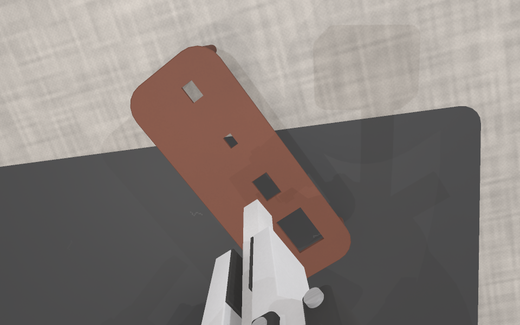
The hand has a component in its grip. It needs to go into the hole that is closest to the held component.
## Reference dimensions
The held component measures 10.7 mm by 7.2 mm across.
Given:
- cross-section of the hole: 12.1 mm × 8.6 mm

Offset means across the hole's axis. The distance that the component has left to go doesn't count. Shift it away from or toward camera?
Toward
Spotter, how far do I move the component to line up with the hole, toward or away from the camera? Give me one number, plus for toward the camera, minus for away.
+3.2 mm
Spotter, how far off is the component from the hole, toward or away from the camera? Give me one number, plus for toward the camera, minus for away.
-3.2 mm
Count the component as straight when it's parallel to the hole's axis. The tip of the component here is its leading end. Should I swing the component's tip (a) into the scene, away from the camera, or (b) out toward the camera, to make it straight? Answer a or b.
a
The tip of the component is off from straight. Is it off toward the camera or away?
toward
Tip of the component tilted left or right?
Left
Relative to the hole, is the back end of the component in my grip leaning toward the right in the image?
Yes
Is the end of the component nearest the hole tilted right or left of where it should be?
left
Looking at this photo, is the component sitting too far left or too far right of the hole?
It's sitting too far left.
